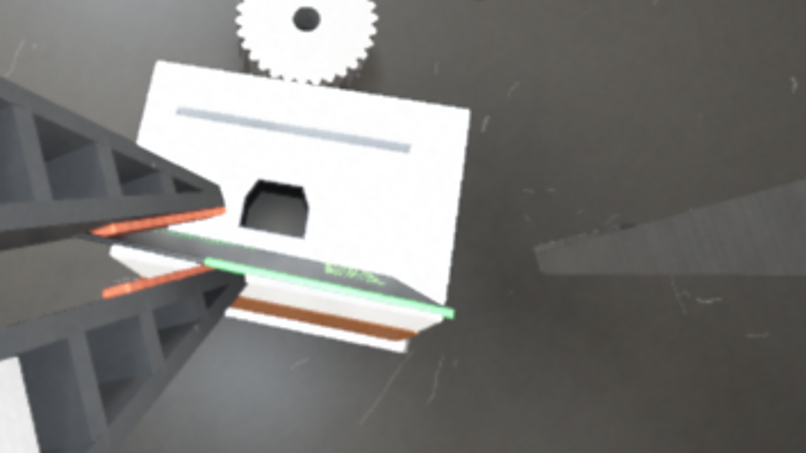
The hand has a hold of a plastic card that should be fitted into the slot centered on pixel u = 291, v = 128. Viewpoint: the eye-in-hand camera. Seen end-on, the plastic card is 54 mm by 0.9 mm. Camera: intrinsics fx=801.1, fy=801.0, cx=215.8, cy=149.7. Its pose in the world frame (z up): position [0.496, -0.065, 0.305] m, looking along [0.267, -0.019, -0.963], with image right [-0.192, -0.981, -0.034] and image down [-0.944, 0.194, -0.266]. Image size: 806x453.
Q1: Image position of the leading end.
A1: (270, 251)
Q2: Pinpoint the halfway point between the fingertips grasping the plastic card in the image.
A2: (223, 237)
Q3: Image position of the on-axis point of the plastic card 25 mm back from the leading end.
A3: (261, 253)
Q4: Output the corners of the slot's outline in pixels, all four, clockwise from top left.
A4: (176, 103), (413, 143), (411, 154), (173, 115)
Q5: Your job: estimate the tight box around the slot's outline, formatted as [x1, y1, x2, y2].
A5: [173, 103, 413, 154]
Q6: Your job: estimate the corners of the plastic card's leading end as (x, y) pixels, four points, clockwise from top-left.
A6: (160, 226), (385, 273), (385, 277), (159, 230)
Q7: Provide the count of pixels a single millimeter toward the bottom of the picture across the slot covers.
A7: 4.1
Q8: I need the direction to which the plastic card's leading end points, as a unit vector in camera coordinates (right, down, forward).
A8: [0.14, 0.11, 0.98]
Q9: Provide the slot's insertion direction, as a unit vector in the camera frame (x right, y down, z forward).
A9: [0.10, 0.28, 0.95]
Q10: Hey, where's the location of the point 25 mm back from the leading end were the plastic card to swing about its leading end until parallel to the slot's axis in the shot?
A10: (265, 231)
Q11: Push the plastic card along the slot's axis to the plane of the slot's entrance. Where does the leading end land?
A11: (270, 251)
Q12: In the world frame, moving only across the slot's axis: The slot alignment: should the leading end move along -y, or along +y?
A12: -y
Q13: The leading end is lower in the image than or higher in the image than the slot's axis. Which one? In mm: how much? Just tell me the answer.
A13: 28.7 mm lower
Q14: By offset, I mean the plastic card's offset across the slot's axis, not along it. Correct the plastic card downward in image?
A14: No
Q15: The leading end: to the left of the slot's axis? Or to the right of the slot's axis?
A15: Left
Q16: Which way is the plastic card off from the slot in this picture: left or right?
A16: left
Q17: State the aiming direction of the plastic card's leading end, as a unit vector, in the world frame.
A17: [0.14, -0.13, -0.98]
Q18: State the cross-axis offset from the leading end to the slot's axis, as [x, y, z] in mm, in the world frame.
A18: [27.1, -10.7, 0.0]
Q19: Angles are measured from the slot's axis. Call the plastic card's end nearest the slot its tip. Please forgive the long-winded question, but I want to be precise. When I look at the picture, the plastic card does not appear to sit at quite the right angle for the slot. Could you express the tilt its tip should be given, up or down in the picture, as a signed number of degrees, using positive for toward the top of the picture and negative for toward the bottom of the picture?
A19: -10.0°
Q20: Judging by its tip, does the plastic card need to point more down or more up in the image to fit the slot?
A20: down
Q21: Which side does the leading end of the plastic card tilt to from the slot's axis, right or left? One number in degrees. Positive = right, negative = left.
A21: 2.0
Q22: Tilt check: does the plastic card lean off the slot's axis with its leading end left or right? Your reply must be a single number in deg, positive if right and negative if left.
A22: 2.0
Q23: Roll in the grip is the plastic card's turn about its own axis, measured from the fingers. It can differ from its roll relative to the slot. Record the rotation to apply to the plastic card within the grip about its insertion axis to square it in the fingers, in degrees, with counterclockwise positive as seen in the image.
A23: +26.8°
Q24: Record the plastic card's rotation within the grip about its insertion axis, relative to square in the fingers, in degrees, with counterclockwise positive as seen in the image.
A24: -26.8°
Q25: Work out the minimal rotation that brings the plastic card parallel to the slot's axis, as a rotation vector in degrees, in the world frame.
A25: [4, 9, -1]
